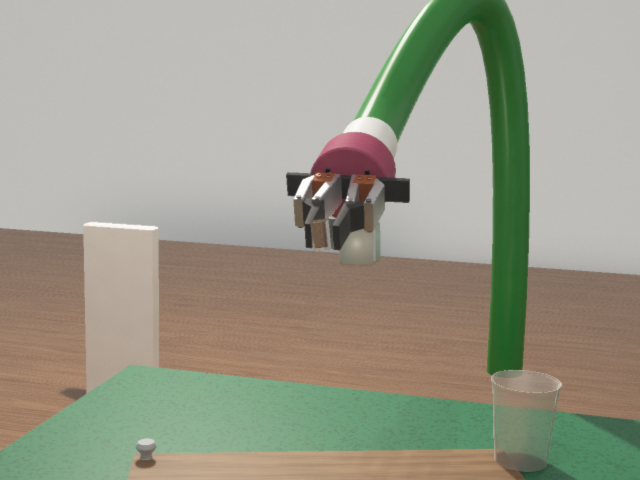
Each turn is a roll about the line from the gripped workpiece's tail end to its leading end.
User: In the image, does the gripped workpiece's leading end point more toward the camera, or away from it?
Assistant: toward
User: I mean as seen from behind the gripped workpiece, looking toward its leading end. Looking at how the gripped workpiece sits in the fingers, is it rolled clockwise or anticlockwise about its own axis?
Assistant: clockwise
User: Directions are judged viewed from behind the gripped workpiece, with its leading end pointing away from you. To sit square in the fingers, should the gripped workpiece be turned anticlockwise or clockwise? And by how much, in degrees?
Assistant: anticlockwise, 10°
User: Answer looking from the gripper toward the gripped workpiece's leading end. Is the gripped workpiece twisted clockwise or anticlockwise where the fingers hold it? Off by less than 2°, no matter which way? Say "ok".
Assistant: clockwise
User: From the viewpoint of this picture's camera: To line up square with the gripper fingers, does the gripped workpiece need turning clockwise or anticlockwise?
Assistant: clockwise
